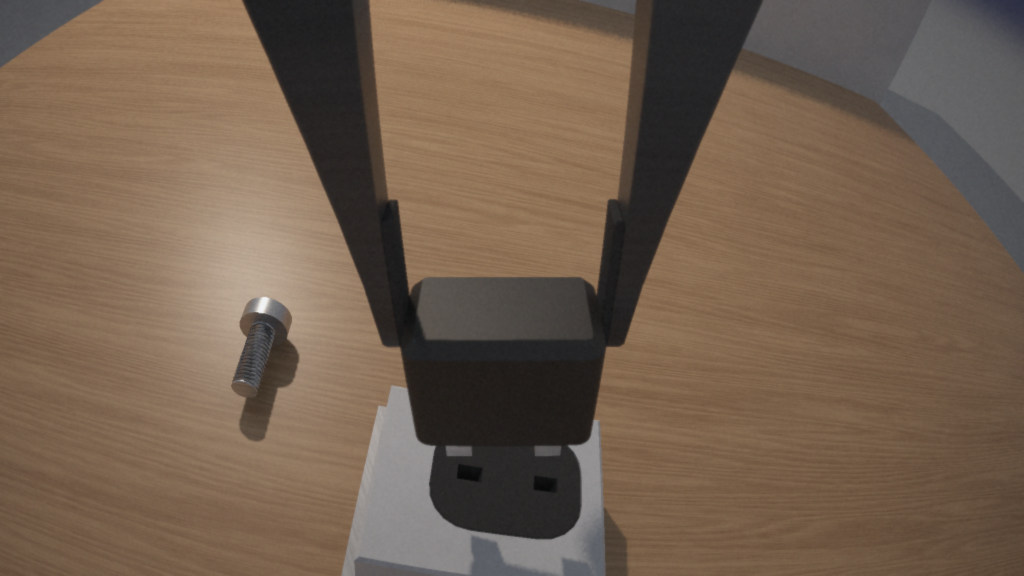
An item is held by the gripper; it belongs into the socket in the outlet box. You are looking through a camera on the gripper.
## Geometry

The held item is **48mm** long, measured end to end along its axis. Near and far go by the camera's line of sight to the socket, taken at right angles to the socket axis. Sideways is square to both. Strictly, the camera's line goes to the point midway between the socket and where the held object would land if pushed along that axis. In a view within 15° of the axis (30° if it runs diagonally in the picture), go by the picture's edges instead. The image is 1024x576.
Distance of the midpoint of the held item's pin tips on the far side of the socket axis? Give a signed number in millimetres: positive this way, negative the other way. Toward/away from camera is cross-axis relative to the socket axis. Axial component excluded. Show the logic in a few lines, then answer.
Lower end at (503, 450), socket at (508, 479)
Gap along the axis ≈ 19.4 mm
Pushed straight in, it lands at (489, 484)
Its miss has a component of 12.2 px closer to the camera
Scale that way ≈ 3.07 px/mm
Offset = 12.2 / 3.07 = 4.0 mm
So: -4.0
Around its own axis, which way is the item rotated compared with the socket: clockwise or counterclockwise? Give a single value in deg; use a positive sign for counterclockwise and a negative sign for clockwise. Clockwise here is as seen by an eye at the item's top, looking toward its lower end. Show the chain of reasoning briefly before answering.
Across its lower end, its midline runs from (447, 450) to (559, 450)
Matched to the socket, that would run from (447, 448) to (559, 452)
So it's rolled about 3° counterclockwise
So: 3
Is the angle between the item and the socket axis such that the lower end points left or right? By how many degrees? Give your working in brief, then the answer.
Lower end at (503, 450)
30 mm back along its center line: (503, 370)
If it were straight, that would be at (531, 381)
The difference has a component of 31.1 px left
At about 4.67 px/mm, that's 31.1 / 4.67 = 6.7 mm
Its top leans asin(6.7 / 30) = 13° that way, so its lower end points right
So: right, 13°
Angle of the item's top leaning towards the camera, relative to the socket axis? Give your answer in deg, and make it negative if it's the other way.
-1
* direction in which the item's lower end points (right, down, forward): [0.00, 0.78, 0.63]
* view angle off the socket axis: 30°
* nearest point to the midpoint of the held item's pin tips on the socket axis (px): (523, 445)
